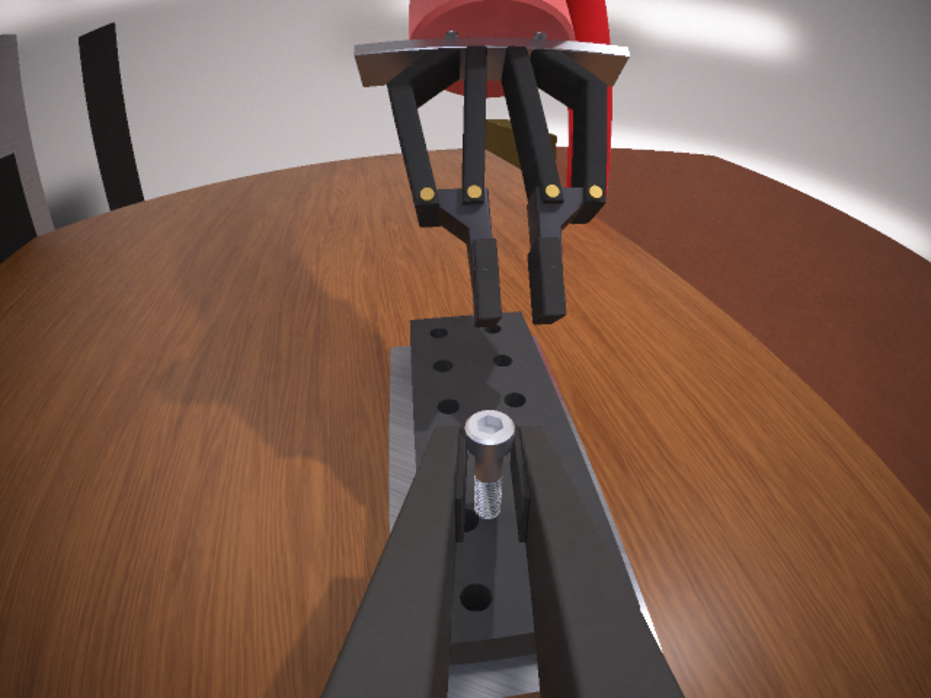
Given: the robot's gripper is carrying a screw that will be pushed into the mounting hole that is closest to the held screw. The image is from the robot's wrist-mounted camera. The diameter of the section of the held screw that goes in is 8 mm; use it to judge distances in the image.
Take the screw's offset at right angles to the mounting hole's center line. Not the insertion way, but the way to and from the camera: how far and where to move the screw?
4 mm closer to the camera
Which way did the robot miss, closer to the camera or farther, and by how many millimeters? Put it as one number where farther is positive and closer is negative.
+4 mm
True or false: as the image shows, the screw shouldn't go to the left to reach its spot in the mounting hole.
False
